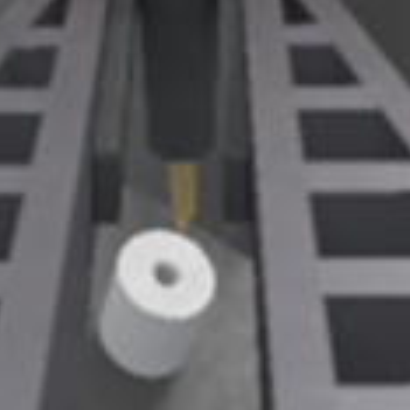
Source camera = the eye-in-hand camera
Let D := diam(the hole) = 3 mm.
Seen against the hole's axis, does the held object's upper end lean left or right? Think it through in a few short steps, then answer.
Tip at (183, 232)
30 mm back along its center line: (179, 30)
If it were straight, that would be at (251, 35)
The difference has a component of 69.9 px left
At about 9.74 px/mm, that's 69.9 / 9.74 = 7.2 mm
Its upper end leans asin(7.2 / 30) = 14° that way, so its tip points right
=> Left

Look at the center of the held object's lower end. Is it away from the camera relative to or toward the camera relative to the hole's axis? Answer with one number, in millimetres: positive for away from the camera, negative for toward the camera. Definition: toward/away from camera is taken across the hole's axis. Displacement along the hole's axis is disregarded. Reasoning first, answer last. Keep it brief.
Tip at (183, 232), hole at (166, 273)
Gap along the axis ≈ 8.6 mm
Pushed straight in, it lands at (166, 283)
Its miss has a component of 9.4 px toward the camera
Scale that way ≈ 7.25 px/mm
Offset = 9.4 / 7.25 = 1.3 mm
=> -1.3

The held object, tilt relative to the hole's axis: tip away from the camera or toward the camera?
Away
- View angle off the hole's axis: 40°
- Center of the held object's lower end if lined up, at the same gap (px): (183, 222)
